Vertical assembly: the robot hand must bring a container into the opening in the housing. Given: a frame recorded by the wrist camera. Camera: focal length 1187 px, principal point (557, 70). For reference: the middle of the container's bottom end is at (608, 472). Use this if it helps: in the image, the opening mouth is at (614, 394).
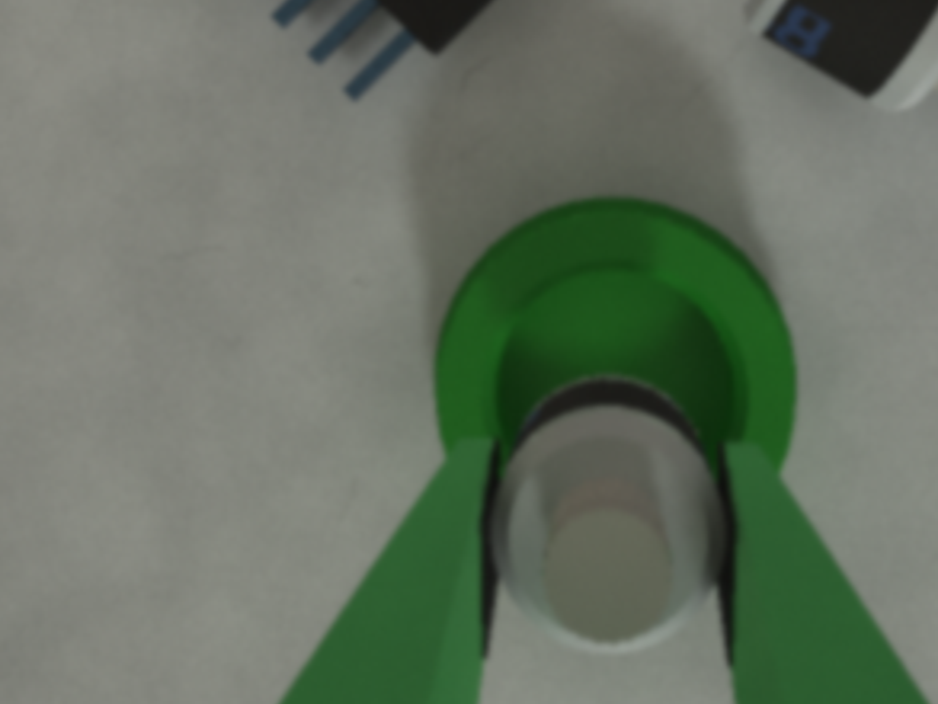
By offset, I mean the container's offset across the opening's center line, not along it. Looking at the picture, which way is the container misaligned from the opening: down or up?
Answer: Down

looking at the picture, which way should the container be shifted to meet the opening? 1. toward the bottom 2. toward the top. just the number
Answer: 2

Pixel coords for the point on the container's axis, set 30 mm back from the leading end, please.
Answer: (607, 545)

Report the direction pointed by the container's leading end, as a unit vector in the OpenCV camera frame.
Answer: [0.04, 0.09, 1.00]

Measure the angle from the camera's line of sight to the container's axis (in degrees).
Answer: 14°

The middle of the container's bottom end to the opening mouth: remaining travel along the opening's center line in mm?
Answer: Hard to tell from nearly end-on: probably 1 to 19 mm. A side view would settle it.

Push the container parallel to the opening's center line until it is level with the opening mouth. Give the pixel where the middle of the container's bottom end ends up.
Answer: (608, 451)
